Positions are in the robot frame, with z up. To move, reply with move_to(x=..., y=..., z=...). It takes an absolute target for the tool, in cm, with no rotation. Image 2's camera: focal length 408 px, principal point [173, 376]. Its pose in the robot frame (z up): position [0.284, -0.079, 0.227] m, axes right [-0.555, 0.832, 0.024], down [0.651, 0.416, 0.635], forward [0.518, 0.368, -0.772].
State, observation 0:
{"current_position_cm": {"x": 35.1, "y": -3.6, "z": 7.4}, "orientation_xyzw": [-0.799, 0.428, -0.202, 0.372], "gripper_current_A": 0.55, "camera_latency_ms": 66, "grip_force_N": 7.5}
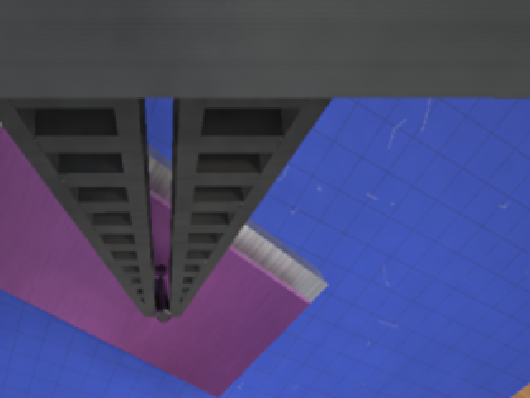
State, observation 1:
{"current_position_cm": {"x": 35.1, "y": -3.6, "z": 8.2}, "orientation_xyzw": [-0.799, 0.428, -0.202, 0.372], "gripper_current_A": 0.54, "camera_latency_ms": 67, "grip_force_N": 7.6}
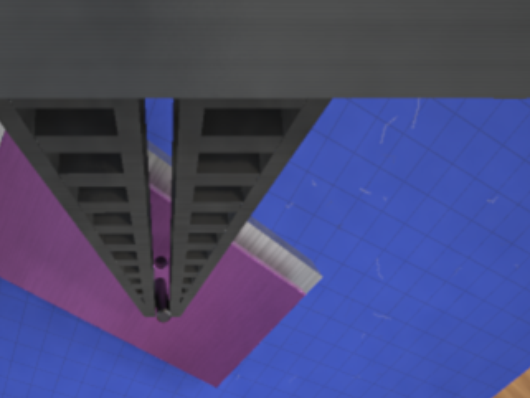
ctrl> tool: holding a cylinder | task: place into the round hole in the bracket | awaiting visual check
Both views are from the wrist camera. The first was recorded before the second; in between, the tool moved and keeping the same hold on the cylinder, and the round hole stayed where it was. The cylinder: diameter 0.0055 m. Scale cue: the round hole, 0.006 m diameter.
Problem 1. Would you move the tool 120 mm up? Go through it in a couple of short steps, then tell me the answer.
Now at {"x": 35.1, "y": -3.6, "z": 8.2}
Move by {"x": 0.0, "y": 0.0, "z": 12.0}
x: 35.1 + 0.0 = 35.1
y: -3.6 + 0.0 = -3.6
z: 8.2 + 12.0 = 20.2
=> move_to(x=35.1, y=-3.6, z=20.2)

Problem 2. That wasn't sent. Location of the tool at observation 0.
{"x": 35.1, "y": -3.6, "z": 7.4}
